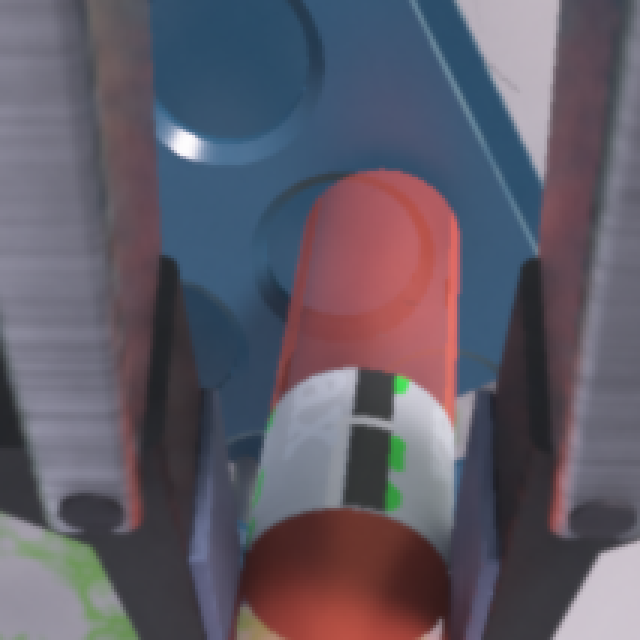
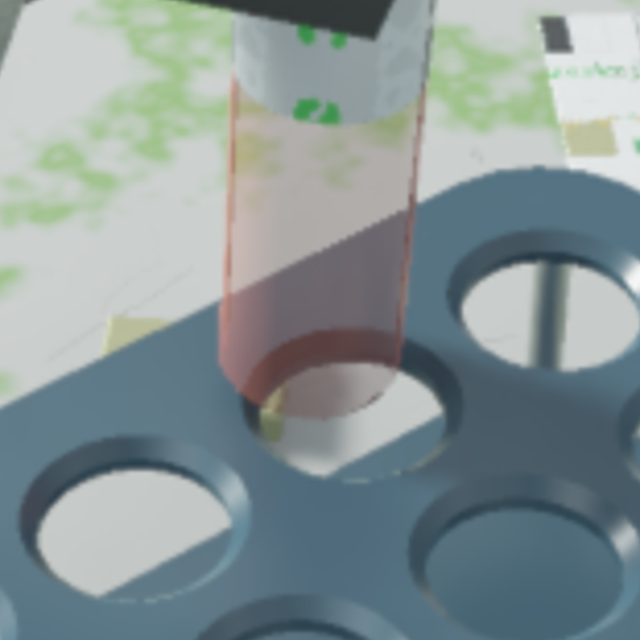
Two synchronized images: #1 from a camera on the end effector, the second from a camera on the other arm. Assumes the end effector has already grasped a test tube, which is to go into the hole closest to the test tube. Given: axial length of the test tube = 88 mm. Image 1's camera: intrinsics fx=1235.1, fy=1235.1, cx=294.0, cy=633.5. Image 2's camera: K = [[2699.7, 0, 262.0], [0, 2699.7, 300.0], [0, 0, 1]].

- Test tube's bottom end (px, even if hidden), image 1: (381, 240)
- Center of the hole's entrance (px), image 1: (342, 261)
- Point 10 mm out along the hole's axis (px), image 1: (339, 298)
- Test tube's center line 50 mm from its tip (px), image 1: (356, 480)
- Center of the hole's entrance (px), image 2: (353, 401)
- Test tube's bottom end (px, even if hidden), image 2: (309, 360)
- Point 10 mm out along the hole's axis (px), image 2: (354, 337)
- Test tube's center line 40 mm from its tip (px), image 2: (328, 92)
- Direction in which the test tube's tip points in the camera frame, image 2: [-0.04, 0.72, 0.69]
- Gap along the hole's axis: 2 mm
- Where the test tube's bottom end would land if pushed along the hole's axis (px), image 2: (309, 373)
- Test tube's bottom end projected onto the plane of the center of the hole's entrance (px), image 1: (381, 232)

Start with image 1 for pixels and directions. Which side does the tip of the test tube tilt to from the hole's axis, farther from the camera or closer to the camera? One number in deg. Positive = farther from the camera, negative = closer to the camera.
-2

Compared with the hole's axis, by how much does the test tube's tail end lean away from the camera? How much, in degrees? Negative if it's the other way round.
+2

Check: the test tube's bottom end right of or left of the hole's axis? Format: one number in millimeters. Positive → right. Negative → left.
+5

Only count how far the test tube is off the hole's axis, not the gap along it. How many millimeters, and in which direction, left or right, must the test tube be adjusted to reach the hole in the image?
5 mm, left

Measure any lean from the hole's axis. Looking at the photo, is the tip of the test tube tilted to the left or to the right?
To the right.

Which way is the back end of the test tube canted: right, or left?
It's canted left.

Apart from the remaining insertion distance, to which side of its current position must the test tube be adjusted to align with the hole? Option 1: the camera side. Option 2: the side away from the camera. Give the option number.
2

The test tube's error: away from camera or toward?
Toward the camera.
